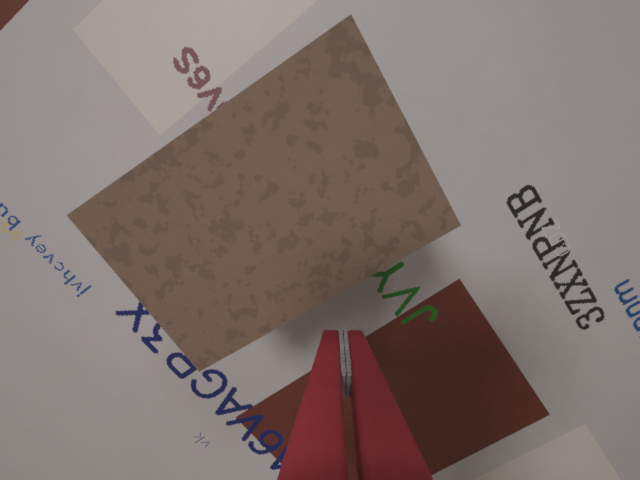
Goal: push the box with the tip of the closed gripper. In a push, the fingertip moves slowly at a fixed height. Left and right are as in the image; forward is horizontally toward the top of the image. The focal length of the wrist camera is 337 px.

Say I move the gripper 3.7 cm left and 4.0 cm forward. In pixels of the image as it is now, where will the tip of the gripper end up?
(225, 226)

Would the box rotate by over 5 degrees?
Yes.

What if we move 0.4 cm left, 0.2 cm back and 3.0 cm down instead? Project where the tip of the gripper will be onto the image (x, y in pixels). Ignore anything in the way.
(328, 303)

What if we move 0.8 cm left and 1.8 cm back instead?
(317, 381)

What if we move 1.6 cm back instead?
(341, 377)
